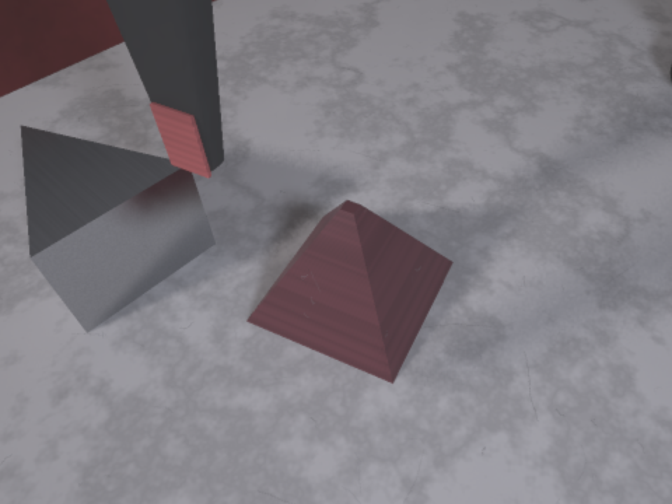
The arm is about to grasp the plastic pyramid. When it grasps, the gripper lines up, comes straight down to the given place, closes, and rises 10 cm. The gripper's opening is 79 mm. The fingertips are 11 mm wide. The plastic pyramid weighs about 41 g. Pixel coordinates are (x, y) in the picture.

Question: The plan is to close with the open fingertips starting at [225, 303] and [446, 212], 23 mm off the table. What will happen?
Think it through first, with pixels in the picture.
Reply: Way in: clear.
The fingers overlap it by 19 mm from their tips.
They meet a corner or a slope.
That's too steep for friction to hold.
Answer: It slips out of the fingers as they lift.
